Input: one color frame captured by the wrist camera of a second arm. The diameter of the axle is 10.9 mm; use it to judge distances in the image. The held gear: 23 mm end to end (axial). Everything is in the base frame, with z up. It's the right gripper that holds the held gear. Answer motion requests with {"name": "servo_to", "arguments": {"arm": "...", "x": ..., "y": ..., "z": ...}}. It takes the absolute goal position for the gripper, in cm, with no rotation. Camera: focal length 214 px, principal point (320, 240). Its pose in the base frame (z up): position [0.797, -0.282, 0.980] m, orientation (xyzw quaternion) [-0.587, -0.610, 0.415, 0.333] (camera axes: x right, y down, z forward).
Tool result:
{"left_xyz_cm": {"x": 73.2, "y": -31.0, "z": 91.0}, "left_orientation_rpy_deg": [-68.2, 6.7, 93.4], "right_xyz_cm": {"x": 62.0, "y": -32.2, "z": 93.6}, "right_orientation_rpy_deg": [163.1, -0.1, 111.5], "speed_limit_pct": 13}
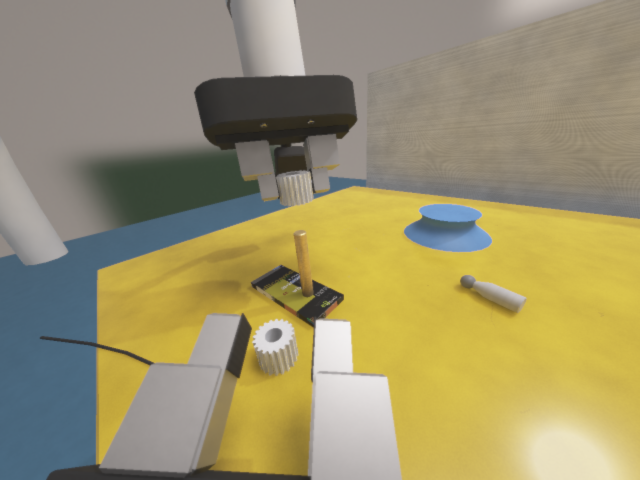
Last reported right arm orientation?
[163.1, -0.1, 111.5]

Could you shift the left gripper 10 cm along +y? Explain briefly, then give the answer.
Now at {"x": 73.2, "y": -31.0, "z": 91.0}
Move by {"x": 0.0, "y": 10.0, "z": 0.0}
x: 73.2 + 0.0 = 73.2
y: -31.0 + 10.0 = -21.0
z: 91.0 + 0.0 = 91.0
So: {"name": "servo_to", "arguments": {"arm": "left", "x": 73.2, "y": -21.0, "z": 91.0}}
